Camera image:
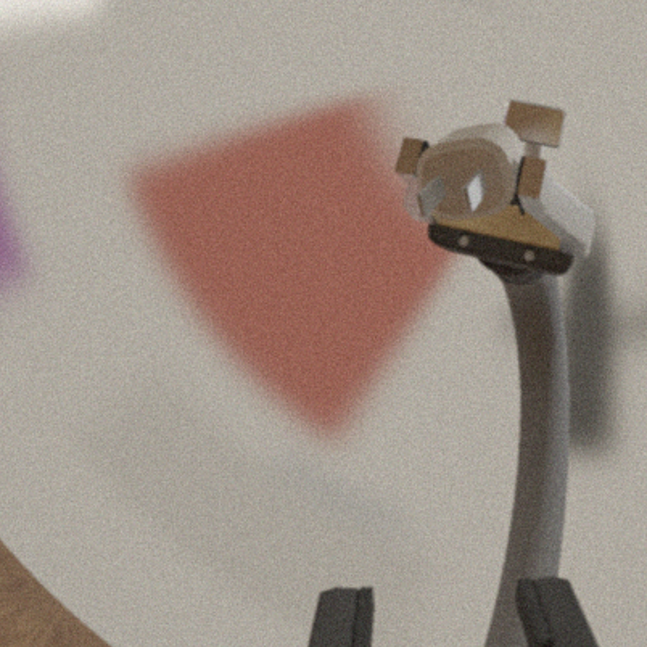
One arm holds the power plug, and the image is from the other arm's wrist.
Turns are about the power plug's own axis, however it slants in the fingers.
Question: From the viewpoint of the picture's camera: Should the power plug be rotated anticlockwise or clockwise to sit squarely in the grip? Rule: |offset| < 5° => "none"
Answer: Clockwise
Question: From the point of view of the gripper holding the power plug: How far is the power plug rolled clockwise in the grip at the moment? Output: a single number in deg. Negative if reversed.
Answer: 18
